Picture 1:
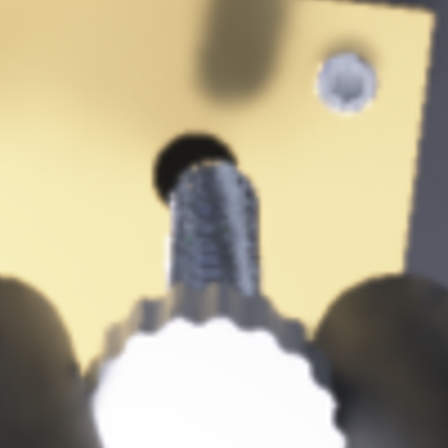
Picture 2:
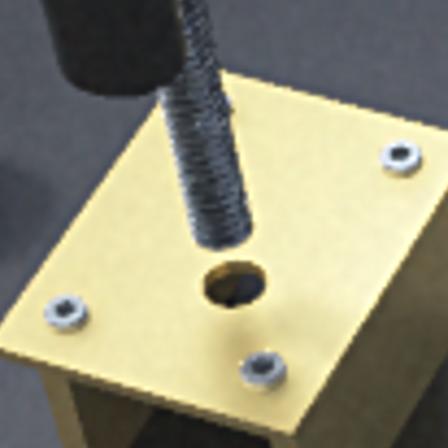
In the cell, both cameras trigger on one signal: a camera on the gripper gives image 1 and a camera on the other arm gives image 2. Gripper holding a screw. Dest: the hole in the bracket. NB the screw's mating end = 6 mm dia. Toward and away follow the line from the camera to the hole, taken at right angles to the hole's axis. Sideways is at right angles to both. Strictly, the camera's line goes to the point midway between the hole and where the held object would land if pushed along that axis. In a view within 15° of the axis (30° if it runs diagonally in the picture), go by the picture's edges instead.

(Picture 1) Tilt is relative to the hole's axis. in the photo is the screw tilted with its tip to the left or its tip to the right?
right

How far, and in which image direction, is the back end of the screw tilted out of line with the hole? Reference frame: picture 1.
8° to the left
